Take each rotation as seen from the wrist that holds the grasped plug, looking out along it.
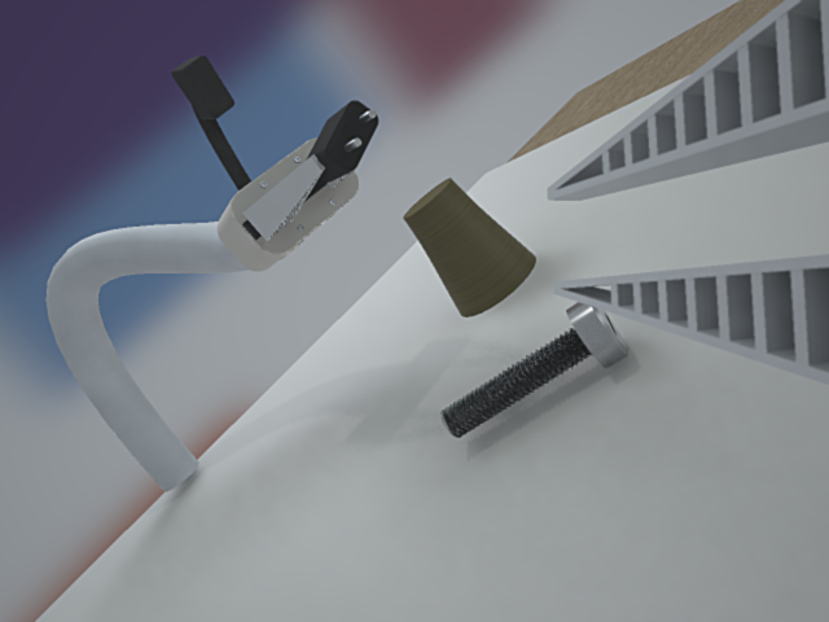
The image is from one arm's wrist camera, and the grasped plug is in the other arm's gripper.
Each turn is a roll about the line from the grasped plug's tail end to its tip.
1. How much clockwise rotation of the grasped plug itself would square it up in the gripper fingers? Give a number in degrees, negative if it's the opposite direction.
-23.2
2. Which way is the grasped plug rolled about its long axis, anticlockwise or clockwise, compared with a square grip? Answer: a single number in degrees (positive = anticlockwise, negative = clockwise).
-23.2
